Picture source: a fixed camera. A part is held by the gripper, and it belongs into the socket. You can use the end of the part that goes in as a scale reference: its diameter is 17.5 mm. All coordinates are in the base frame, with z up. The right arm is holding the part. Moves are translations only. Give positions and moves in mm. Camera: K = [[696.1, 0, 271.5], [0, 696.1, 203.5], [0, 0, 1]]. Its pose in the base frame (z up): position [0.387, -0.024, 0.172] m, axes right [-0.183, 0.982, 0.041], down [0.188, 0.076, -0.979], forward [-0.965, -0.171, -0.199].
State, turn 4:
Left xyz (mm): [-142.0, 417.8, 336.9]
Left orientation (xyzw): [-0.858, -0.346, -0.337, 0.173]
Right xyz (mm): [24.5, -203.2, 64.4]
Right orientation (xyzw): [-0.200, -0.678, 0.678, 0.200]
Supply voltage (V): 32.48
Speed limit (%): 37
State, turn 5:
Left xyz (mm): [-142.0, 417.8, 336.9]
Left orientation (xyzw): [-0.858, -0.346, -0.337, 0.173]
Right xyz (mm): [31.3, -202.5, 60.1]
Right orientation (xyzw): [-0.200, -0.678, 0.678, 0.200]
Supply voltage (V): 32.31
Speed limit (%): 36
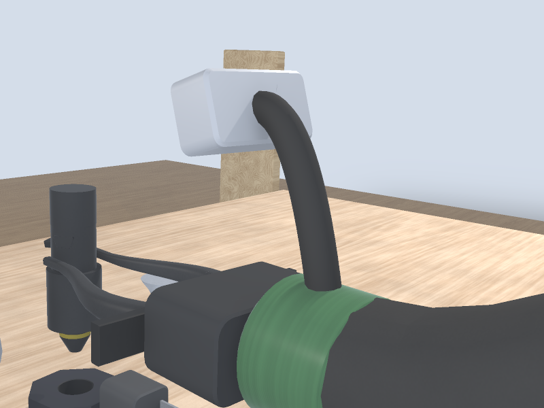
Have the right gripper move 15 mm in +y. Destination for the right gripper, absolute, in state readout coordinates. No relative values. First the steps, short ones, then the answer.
Now at [31.3, -202.5, 60.1]
Move by [0.0, 15.0, 0.0]
x: 31.3 + 0.0 = 31.3
y: -202.5 + 15.0 = -187.5
z: 60.1 + 0.0 = 60.1
Answer: [31.3, -187.5, 60.1]
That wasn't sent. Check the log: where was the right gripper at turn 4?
[24.5, -203.2, 64.4]
